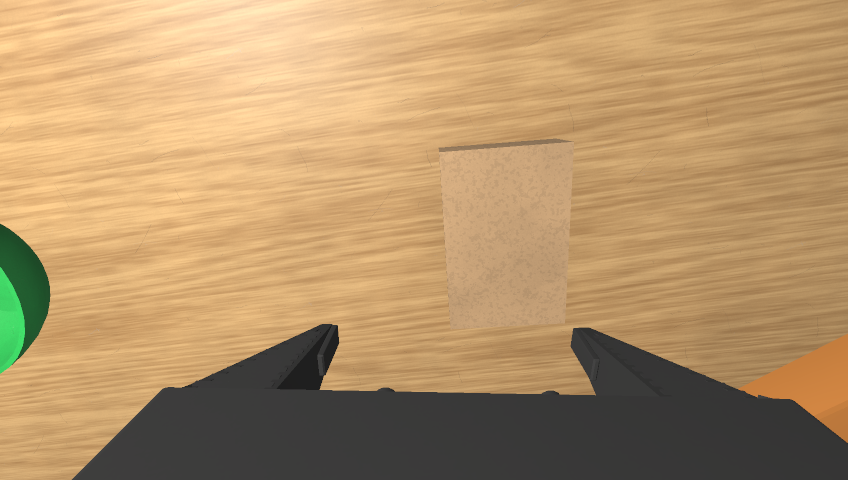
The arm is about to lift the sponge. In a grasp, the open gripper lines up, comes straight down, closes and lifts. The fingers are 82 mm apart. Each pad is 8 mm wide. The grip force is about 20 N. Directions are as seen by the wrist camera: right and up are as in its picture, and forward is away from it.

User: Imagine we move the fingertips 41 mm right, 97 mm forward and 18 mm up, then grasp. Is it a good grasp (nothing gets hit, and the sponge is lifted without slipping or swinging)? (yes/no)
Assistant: yes

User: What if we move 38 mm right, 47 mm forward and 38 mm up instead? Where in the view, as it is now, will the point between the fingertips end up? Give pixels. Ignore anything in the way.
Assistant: [523, 231]

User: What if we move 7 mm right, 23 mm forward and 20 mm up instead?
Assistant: [465, 273]

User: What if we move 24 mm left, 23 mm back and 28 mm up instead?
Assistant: [378, 261]

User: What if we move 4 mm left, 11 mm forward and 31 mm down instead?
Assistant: [440, 407]

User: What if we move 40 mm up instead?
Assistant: [453, 223]

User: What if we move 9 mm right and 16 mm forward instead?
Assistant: [472, 324]

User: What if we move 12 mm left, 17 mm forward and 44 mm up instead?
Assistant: [421, 215]
